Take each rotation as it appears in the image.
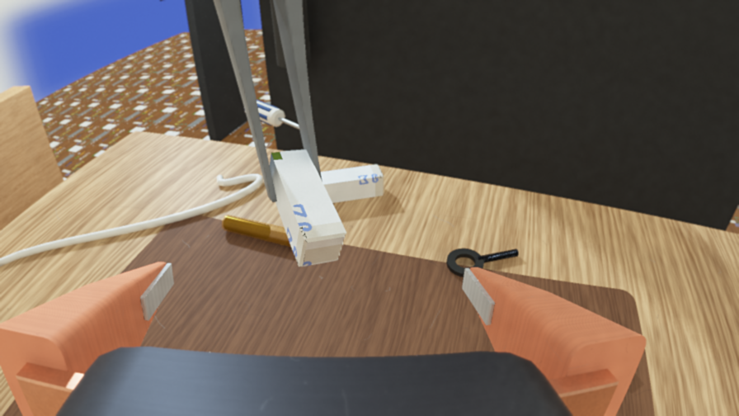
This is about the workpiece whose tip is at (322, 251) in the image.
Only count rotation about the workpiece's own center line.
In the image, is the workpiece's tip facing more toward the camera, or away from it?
toward
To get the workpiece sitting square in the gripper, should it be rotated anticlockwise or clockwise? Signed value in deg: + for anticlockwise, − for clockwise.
10
